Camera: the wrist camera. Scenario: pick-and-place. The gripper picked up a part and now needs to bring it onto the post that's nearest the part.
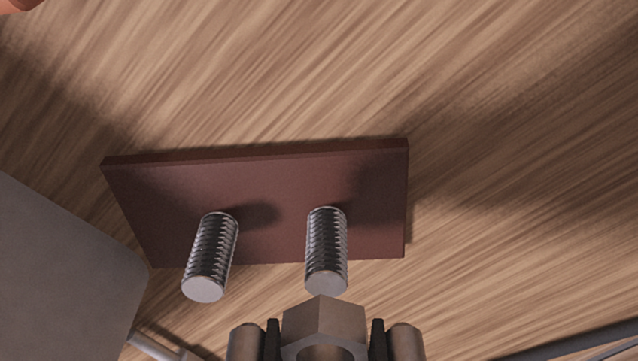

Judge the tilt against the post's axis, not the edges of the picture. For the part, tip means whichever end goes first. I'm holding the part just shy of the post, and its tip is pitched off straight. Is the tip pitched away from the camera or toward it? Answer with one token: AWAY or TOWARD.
AWAY

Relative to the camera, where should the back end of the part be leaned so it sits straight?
Away from the camera

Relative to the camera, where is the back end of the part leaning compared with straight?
Toward the camera

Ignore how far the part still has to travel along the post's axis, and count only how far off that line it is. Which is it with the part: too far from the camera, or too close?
Too close to the camera, 0.9 mm.

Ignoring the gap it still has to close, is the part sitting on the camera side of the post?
Yes

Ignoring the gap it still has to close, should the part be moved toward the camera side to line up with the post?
No
